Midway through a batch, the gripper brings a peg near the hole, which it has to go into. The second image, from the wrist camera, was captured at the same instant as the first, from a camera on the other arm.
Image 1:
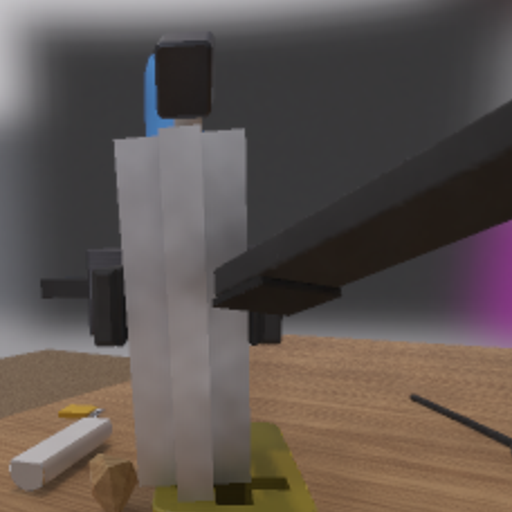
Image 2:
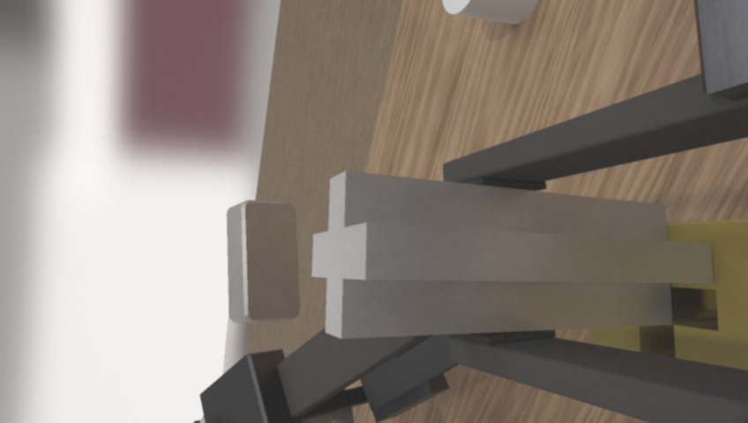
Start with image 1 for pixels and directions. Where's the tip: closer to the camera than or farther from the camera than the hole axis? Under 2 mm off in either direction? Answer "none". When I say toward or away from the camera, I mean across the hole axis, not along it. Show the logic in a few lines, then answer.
Image 1: tip at (194, 478), hole at (231, 482)
Image 2: tip at (652, 264), hole at (654, 303)
Let g be the gap along the axis, d the offset away from image 1's camera, and s the offset to the right in image 1
s ≈ -11.5 mm
In image 1 it looks 1.0 mm out along the axis: 0.93 g + 0.36 d + 0.01 s = 1.0
In image 2 it looks -1.6 mm out along the axis: 0.57 g - 0.8 d + 0.18 s = -1.6
Solving: g = 1.1 mm, d = 0.2 mm
=> none
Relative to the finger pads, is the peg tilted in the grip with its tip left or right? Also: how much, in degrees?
3 degrees right
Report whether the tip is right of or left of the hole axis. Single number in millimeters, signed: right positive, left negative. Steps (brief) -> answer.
Tip at (194, 478), hole at (231, 482)
Gap along the axis ≈ 1.1 mm
Pushed straight in, it lands at (194, 481)
Its miss has a component of 37.9 px left
Scale that way ≈ 3.3 px/mm
Offset = 37.9 / 3.3 = 11.5 mm
=> -11.5
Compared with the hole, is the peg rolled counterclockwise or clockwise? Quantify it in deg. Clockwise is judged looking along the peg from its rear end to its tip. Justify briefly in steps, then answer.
Across its tip, its midline runs from (140, 480) to (249, 475)
Matched to the hole, that would run from (140, 479) to (249, 476)
So it's rolled about 2° counterclockwise
=> 2 degrees counterclockwise
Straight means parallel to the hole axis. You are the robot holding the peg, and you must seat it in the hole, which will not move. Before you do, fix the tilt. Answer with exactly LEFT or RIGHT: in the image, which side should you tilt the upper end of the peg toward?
RIGHT
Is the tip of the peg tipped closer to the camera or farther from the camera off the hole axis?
farther
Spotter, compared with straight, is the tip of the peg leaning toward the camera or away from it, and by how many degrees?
Away from the camera, 2°
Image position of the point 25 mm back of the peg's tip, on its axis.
(190, 399)
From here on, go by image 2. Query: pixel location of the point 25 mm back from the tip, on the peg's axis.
(588, 261)
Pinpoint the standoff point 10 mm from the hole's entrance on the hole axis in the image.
(631, 305)
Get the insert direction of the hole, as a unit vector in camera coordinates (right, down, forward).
[0.90, 0.02, 0.44]
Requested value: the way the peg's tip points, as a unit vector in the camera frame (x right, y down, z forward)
[0.91, 0.07, 0.40]
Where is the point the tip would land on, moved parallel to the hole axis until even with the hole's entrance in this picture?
(654, 263)
